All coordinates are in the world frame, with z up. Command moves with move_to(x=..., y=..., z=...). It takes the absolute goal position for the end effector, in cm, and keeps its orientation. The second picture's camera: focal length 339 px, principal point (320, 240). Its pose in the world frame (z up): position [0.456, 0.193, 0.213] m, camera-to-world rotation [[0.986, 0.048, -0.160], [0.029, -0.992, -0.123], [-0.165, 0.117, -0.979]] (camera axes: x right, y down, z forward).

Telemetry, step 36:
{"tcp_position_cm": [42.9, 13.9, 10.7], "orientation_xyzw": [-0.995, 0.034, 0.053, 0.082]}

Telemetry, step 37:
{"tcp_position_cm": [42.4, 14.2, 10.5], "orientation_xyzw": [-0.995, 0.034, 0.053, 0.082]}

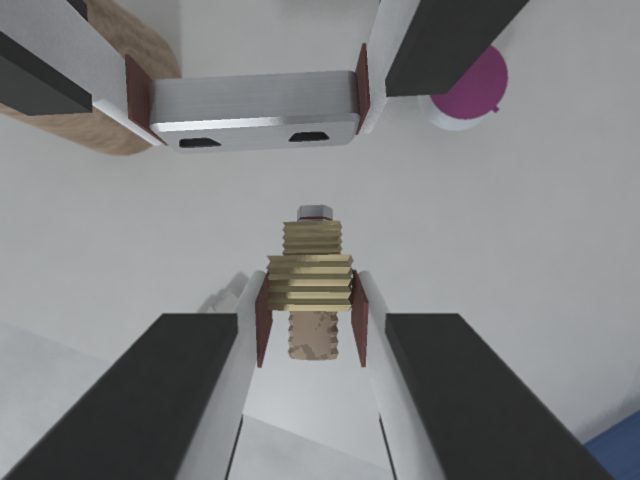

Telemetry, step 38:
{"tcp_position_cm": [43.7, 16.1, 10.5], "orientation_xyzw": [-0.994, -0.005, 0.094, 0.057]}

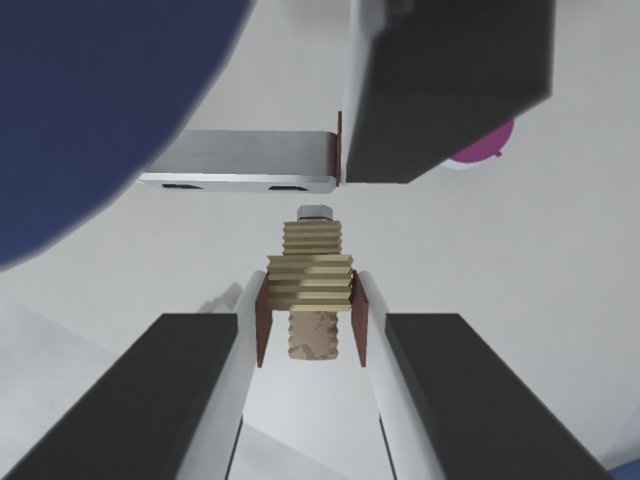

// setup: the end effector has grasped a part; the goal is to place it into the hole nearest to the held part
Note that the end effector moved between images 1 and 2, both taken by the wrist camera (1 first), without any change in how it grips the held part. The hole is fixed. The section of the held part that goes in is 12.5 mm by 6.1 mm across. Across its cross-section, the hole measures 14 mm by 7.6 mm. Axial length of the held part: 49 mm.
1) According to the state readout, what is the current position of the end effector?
[43.7, 16.1, 10.5]
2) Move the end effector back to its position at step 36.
move_to(x=42.9, y=13.9, z=10.7)
